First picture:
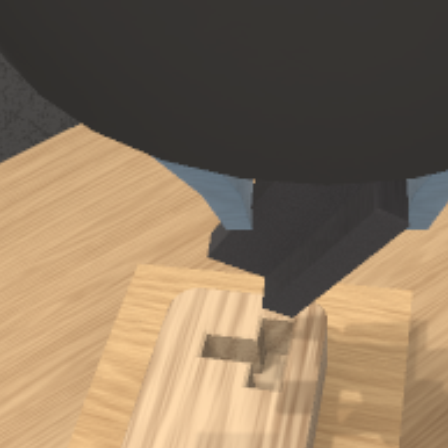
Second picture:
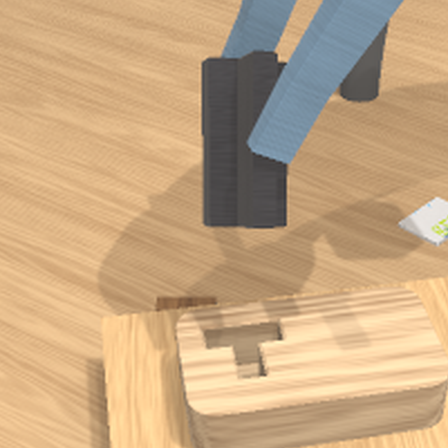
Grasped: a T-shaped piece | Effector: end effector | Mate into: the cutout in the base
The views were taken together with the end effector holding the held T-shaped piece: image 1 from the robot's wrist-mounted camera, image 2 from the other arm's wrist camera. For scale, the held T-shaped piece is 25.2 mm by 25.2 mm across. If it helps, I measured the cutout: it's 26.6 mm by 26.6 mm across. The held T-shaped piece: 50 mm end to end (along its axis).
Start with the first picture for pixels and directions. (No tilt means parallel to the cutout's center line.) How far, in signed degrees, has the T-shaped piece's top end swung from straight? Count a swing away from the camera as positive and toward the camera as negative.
-18°
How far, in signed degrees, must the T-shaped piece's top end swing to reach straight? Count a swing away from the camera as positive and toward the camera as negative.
+18°
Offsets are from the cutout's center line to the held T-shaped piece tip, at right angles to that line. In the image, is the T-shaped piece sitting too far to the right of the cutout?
Yes
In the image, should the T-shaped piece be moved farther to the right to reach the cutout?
No
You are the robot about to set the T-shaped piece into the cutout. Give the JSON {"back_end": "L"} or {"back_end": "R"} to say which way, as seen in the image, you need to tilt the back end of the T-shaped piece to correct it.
{"back_end": "L"}
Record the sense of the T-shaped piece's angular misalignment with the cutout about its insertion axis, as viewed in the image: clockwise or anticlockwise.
anticlockwise
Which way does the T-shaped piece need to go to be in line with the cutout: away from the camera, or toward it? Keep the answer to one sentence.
It needs to go away from the camera.
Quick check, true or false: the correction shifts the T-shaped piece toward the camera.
False
